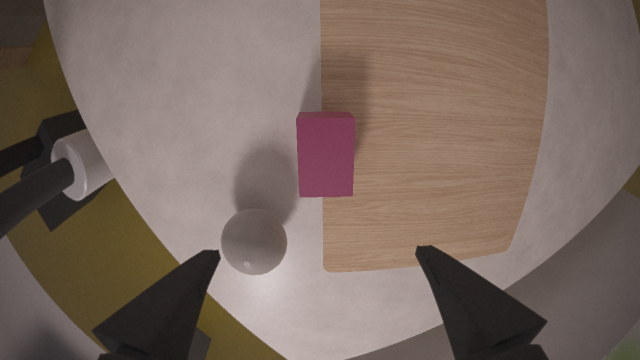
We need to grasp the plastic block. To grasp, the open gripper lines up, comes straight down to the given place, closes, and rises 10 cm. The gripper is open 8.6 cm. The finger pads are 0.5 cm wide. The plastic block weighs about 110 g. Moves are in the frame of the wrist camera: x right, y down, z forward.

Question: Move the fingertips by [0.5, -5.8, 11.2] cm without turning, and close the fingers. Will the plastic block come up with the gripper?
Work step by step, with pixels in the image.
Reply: Open fingertips: [274, 150] and [373, 149]
Their height above the table: 2.4 cm
Way in: clear.
The fingers overlap it by 1.7 cm from their tips.
Width at the pads: 4.4 cm
Once gripped, the pads press on it head-on.
Weight: about 110 g
Center of mass: [325, 152], 0.4 cm horizontally from the middle of where it's gripped
The pads can hold that.
Answer: Yes

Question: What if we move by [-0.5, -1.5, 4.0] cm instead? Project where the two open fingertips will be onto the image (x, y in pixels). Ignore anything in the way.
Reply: [236, 210] and [383, 207]

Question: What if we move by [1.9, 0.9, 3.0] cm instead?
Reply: [274, 255] and [427, 249]

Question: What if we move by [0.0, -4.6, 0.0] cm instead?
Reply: [217, 147] and [417, 144]

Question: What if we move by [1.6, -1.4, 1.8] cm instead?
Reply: [261, 217] and [431, 212]

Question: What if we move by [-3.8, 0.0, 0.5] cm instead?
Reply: [157, 243] and [328, 250]

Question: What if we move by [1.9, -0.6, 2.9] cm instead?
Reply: [272, 229] and [427, 224]

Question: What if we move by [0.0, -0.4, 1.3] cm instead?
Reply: [229, 238] and [406, 234]
